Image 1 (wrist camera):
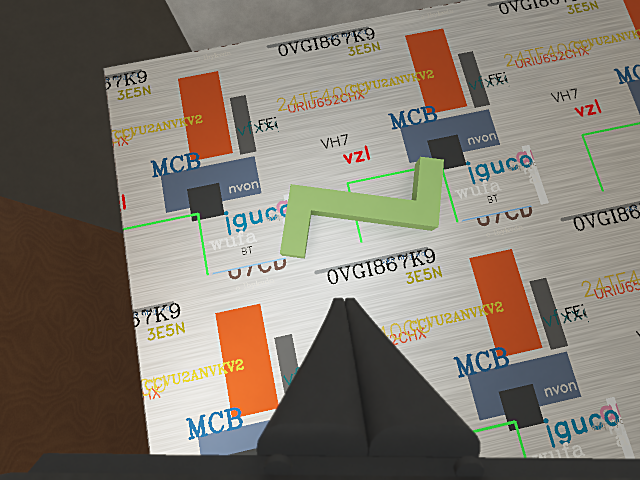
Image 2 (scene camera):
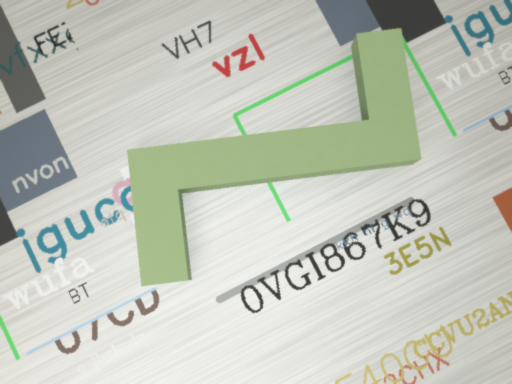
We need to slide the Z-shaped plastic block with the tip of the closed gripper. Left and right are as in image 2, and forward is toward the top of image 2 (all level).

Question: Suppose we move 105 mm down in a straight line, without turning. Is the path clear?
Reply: Yes.
